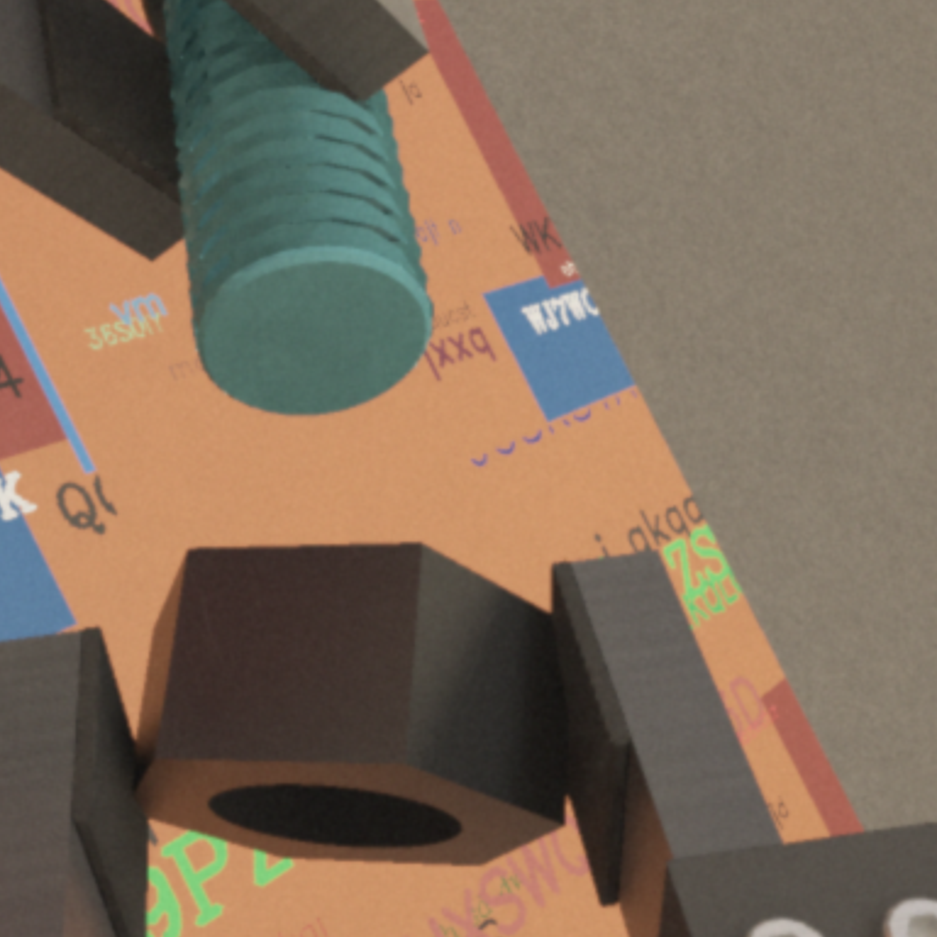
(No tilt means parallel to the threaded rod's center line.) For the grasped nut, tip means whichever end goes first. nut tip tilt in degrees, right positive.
13
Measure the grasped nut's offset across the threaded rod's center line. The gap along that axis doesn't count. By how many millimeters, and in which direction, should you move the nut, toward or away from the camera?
17.7 mm toward the camera
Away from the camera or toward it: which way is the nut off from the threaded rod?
away
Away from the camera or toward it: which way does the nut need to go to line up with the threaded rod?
toward
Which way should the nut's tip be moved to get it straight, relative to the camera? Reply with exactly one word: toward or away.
away
